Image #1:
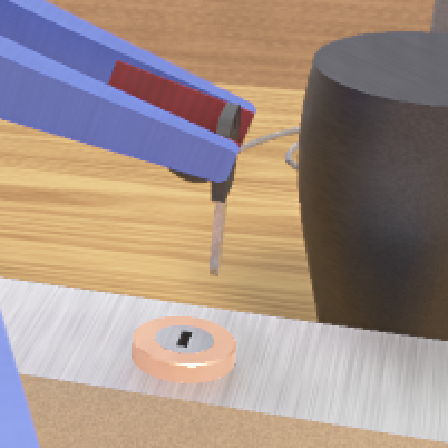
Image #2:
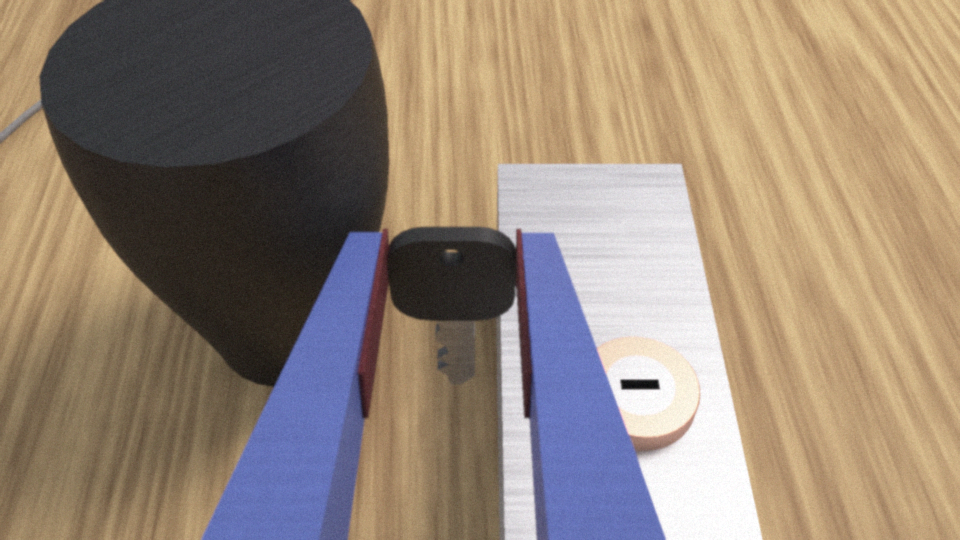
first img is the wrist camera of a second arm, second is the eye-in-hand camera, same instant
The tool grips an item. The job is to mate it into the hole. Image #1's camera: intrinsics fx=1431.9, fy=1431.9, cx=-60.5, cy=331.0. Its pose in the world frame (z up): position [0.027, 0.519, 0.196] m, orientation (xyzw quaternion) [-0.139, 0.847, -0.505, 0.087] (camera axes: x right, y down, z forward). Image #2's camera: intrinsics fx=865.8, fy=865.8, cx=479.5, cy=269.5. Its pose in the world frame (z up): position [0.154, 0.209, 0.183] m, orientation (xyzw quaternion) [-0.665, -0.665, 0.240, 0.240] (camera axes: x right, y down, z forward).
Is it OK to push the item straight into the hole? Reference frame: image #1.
Not yet. Move the item 0.0055 m left and 0.0341 m toward the camera. Then slide it straight in.
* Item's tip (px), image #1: (214, 273)
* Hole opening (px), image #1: (184, 339)
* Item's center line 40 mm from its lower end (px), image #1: (229, 115)
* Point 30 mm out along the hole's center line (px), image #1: (194, 214)
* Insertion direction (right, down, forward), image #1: [0.01, 0.88, 0.47]
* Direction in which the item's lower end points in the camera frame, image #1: [0.01, 0.88, 0.47]
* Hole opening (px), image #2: (640, 384)
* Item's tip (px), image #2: (456, 379)
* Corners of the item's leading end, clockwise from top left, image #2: (451, 375), (462, 375), (462, 384), (450, 384)
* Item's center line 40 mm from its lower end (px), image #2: (451, 238)
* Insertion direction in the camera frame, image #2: [0.00, 0.64, 0.77]
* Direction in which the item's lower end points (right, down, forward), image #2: [0.00, 0.64, 0.77]
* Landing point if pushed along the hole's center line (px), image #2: (456, 380)
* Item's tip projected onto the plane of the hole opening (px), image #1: (214, 274)
